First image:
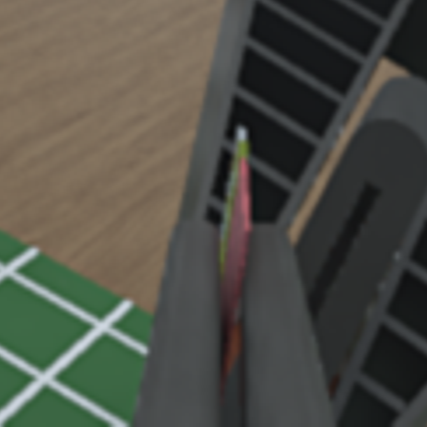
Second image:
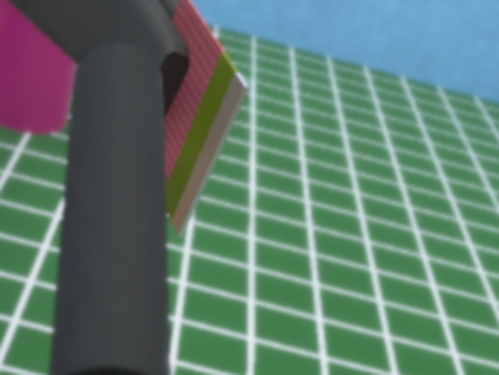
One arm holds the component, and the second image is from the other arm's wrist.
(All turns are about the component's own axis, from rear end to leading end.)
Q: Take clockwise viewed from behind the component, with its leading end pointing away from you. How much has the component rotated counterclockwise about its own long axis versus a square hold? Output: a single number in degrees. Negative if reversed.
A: -9

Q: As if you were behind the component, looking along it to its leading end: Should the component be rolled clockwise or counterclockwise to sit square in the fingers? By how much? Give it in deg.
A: 9 degrees counterclockwise

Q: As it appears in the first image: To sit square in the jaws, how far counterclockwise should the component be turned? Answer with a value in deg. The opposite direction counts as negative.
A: +9
